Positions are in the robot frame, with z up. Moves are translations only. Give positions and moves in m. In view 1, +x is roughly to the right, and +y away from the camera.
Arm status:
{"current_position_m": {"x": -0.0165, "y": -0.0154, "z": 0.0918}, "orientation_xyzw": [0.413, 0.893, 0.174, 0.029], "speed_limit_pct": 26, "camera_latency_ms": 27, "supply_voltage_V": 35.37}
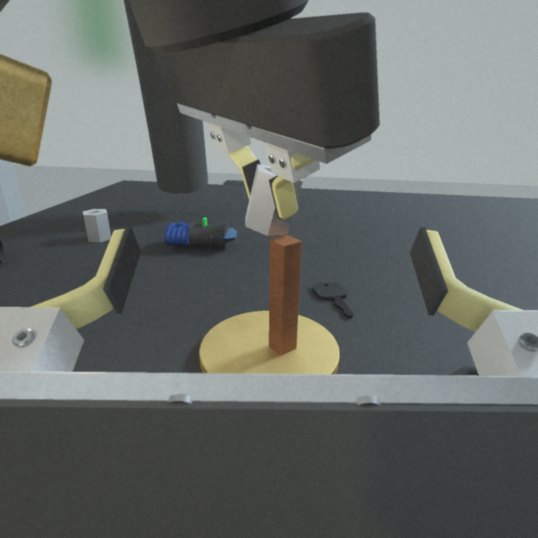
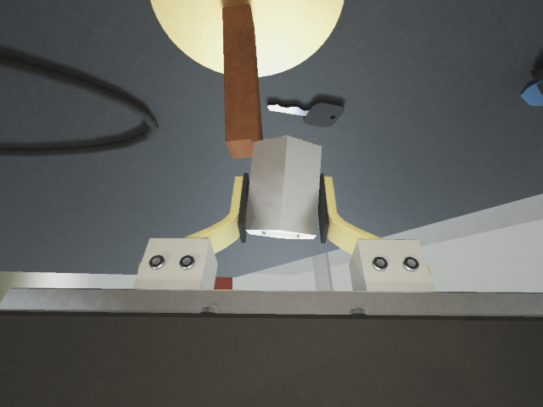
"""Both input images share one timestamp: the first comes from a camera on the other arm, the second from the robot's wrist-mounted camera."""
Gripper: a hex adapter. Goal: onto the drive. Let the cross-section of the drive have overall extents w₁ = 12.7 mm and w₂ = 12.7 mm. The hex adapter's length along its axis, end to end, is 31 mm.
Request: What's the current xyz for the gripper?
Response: {"x": -0.0165, "y": -0.0154, "z": 0.0918}

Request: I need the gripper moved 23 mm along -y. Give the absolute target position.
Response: {"x": -0.0165, "y": -0.0384, "z": 0.0918}
